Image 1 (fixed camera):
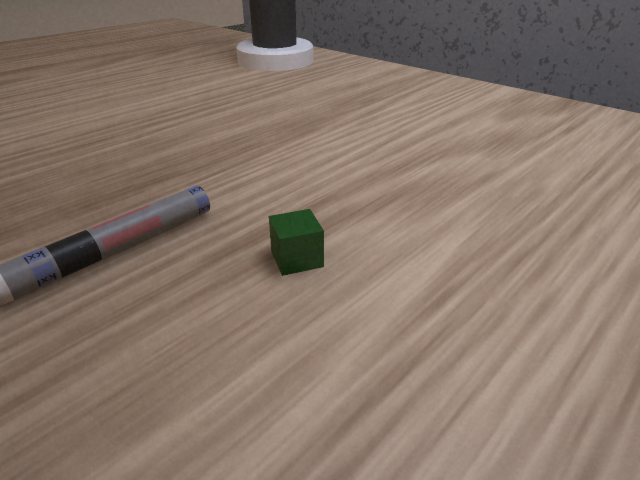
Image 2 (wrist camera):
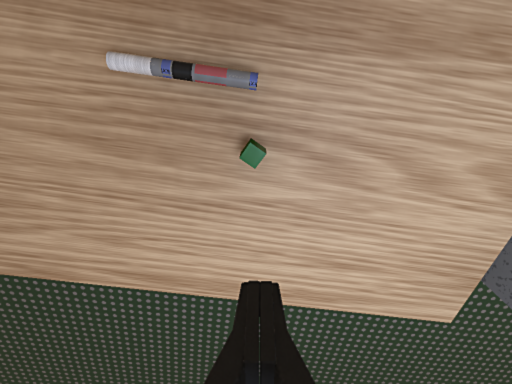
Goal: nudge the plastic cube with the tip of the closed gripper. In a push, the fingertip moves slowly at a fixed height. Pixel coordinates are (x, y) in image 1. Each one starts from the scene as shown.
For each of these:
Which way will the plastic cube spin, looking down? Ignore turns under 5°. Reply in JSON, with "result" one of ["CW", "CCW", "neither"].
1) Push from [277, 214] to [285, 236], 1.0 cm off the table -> {"result": "CCW"}
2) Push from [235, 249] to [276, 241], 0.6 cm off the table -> {"result": "CW"}
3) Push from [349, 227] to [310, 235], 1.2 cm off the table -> {"result": "neither"}
